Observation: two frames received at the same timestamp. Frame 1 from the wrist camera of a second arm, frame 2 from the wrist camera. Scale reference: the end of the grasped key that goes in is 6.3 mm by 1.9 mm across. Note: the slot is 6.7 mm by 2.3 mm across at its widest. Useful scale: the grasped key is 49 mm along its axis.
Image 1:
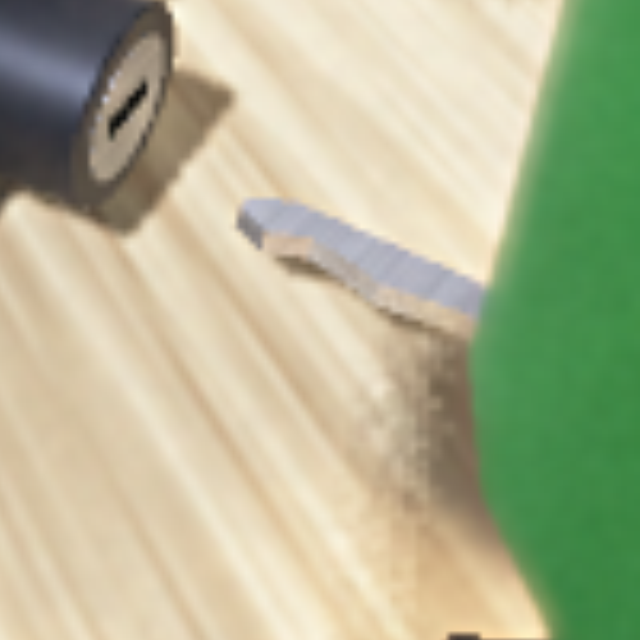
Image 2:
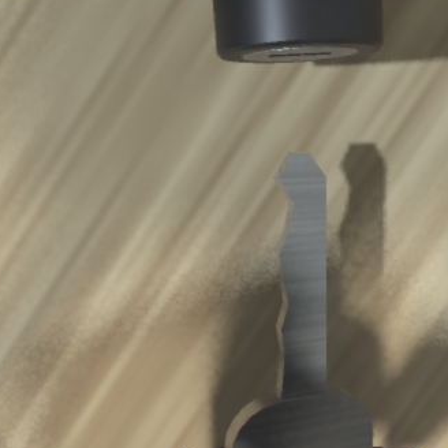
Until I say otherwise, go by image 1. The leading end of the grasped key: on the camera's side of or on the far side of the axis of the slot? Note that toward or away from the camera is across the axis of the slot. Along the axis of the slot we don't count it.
Far side
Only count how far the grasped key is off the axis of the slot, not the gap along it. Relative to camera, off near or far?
Far
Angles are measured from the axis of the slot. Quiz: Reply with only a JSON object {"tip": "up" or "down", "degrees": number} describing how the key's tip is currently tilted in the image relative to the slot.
{"tip": "up", "degrees": 2}
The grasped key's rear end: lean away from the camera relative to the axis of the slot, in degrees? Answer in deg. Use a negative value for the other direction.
-1
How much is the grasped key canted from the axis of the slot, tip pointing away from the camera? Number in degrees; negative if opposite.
1
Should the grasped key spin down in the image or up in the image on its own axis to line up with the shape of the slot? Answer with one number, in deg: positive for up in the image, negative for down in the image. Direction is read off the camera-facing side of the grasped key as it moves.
-14
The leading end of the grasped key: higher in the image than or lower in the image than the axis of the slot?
Lower
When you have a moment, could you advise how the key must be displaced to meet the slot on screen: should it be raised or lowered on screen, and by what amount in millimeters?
Raised, 4.2 mm
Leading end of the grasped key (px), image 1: (242, 211)
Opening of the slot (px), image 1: (127, 108)
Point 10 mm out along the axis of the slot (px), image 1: (246, 153)
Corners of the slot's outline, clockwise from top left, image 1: (148, 73), (146, 95), (106, 143), (108, 121)
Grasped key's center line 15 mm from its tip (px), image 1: (427, 294)
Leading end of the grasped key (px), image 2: (298, 151)
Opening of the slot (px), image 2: (300, 54)
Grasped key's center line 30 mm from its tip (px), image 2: (300, 392)
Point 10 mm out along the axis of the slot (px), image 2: (305, 149)
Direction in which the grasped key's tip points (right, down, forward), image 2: [-0.01, -0.98, -0.18]
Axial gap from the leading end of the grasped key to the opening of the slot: 10.4 mm
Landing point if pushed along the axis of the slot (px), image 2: (293, 60)
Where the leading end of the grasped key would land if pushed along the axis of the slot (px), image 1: (122, 163)
